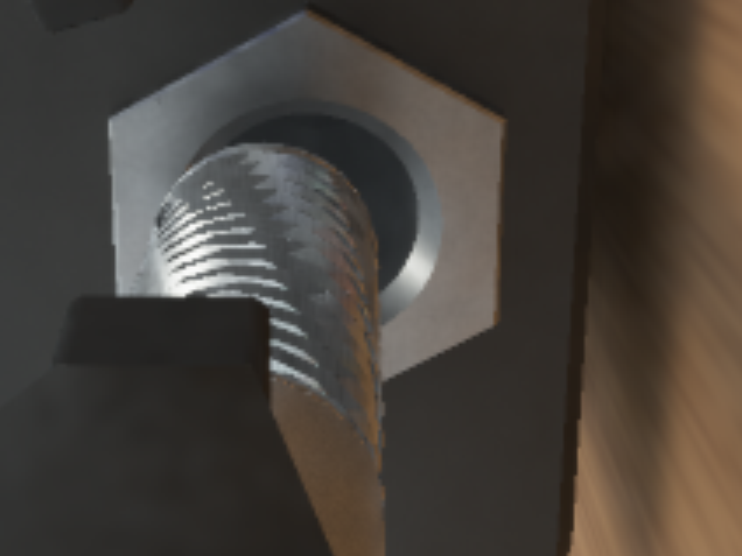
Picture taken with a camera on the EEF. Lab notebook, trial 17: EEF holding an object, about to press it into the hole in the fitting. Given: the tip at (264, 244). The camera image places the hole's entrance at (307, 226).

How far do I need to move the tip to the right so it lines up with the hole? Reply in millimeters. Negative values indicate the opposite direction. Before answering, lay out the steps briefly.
Tip at (264, 244), hole at (307, 226)
Gap along the axis ≈ 3.8 mm
Pushed straight in, it lands at (266, 226)
Its miss has a component of 40.7 px to the left
Scale that way ≈ 11.11 px/mm
Offset = 40.7 / 11.11 = 3.7 mm
Final answer: 3.7
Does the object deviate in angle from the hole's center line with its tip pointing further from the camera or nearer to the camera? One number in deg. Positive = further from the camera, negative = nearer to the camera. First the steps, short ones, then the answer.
Tip at (264, 244)
10 mm back along its center line: (258, 289)
If it were straight, that would be at (259, 293)
The difference has a component of 4.7 px nearer to the camera
At about 10.96 px/mm, that's 4.7 / 10.96 = 0.4 mm
Its rear end leans asin(0.4 / 10) = 2° that way, so its tip points further from the camera
Final answer: 2
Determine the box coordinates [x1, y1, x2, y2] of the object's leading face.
[162, 147, 366, 337]
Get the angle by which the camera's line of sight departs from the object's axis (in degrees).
22°
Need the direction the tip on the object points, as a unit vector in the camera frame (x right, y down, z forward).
[0.02, -0.32, 0.95]
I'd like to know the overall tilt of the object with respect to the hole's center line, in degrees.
3°
